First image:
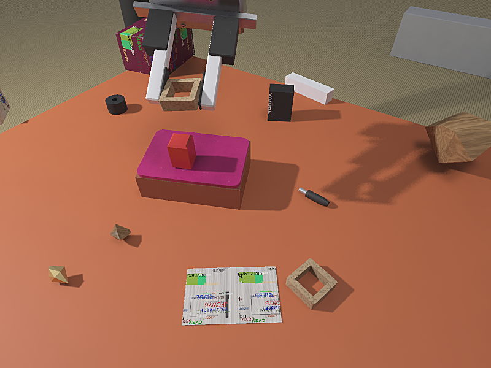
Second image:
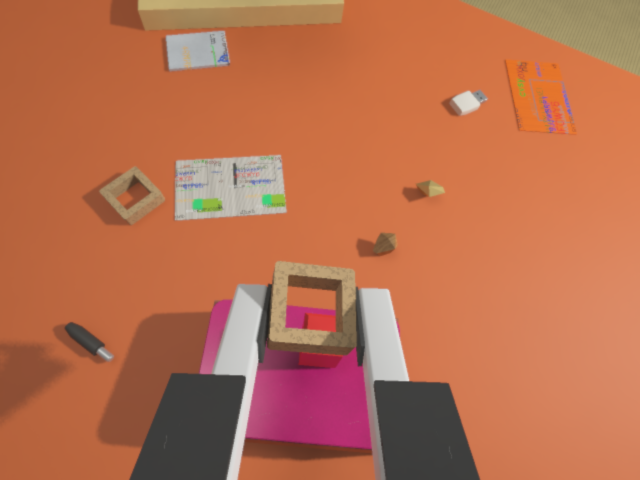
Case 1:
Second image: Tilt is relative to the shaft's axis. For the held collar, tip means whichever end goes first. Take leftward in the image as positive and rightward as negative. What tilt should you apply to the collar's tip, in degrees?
-5°
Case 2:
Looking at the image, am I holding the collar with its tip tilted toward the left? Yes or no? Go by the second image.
Yes
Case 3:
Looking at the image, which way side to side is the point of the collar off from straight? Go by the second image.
Left
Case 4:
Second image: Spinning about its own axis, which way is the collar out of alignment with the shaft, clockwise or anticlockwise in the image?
It's out anticlockwise.
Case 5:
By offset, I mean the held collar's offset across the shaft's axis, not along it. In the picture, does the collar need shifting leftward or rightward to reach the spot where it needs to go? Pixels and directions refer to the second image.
It needs shifting rightward.
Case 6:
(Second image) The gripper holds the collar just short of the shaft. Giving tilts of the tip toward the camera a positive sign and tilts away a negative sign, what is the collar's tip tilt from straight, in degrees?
+4°
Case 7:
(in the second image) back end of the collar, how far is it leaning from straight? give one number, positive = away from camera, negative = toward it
+4°
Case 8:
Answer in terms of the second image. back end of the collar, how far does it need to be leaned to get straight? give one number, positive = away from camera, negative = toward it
-4°
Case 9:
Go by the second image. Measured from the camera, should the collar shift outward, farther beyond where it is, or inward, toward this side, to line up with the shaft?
Outward
